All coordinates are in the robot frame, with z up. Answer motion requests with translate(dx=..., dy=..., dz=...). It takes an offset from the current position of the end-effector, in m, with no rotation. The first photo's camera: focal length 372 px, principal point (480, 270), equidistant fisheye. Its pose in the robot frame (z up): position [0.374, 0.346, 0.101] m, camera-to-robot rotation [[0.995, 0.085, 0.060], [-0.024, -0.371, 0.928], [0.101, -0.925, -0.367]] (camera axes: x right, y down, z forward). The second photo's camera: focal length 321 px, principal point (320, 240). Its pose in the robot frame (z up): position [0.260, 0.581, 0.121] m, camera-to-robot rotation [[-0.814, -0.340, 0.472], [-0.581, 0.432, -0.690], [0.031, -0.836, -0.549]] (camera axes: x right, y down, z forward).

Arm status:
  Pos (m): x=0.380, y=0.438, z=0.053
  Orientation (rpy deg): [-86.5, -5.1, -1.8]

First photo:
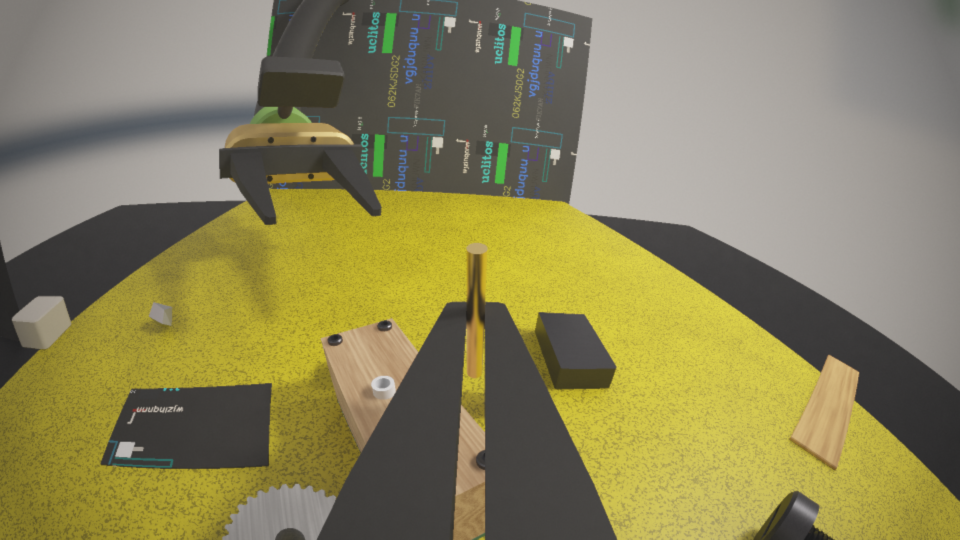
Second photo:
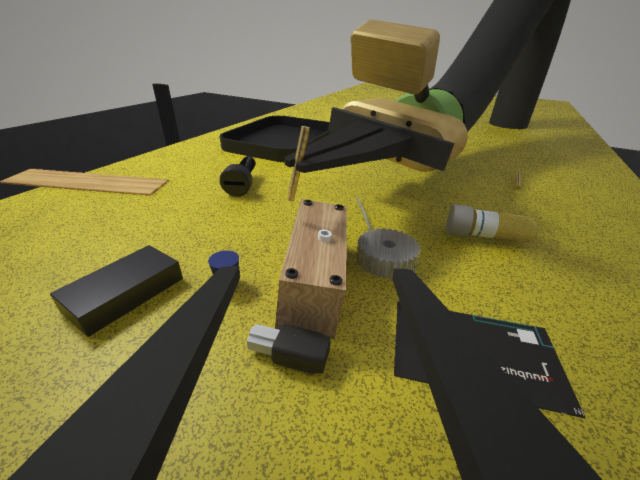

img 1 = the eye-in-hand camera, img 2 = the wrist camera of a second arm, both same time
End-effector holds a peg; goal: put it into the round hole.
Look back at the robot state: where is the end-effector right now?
x=0.380, y=0.438, z=0.053
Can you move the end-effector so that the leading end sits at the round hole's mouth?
translate(dx=-0.030, dy=0.004, dz=-0.011)
